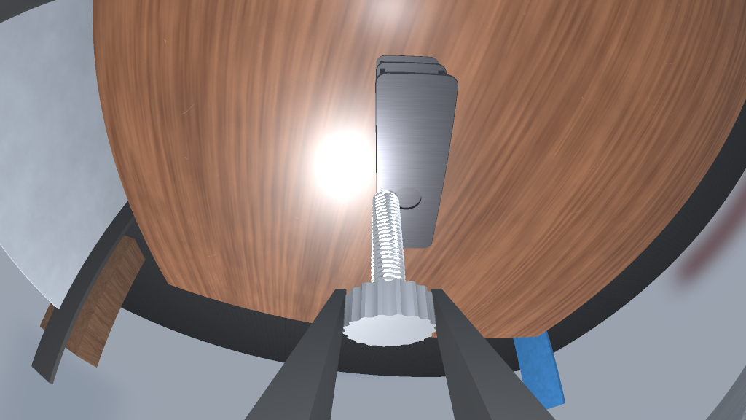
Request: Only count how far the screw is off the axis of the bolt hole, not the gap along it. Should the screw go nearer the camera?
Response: No

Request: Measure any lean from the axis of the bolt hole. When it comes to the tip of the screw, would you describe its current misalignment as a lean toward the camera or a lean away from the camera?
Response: Toward

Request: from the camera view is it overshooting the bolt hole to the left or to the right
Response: to the left

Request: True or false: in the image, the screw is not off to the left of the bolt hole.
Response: False
